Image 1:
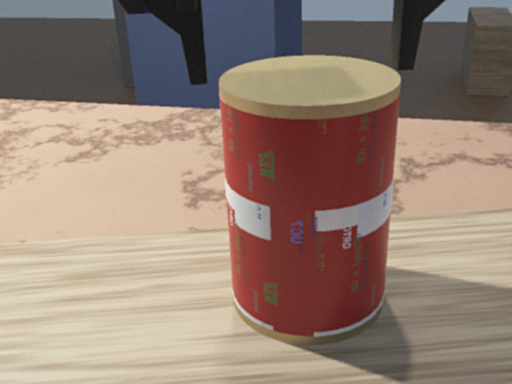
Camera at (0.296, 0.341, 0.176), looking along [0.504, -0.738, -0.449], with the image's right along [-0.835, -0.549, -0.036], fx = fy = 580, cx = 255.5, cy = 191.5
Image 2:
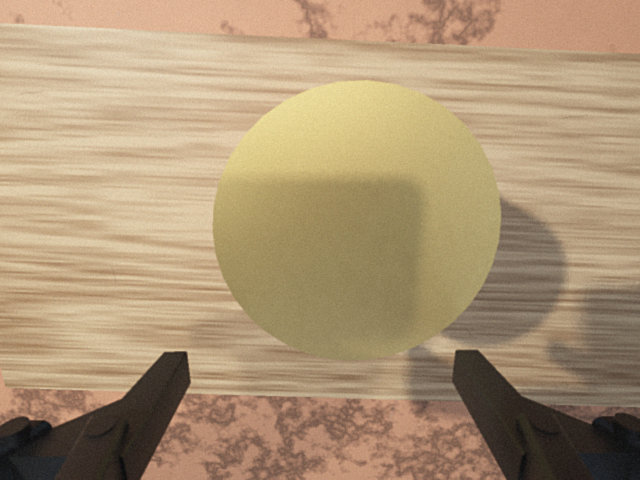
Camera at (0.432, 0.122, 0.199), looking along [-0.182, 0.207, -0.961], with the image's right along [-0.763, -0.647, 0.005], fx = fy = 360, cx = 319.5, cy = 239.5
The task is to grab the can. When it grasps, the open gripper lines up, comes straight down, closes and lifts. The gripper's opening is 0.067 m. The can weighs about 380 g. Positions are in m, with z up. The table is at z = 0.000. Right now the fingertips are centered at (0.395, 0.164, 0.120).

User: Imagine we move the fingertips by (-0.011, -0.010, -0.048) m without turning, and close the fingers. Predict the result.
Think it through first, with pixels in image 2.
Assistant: Open fingertips: (271, 288) and (446, 287)
Their height above the table: 0.072 m
Way in: a finger hits the can at (252, 319).
Answer: A finger hits the can on the way in.

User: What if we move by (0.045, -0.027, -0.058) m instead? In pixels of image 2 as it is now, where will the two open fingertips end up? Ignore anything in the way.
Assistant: (185, 154) and (366, 153)

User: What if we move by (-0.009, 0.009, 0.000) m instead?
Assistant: (198, 408) and (452, 406)

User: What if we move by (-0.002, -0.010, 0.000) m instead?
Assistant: (219, 344) and (489, 343)

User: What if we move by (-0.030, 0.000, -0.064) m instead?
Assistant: (296, 316) and (448, 315)
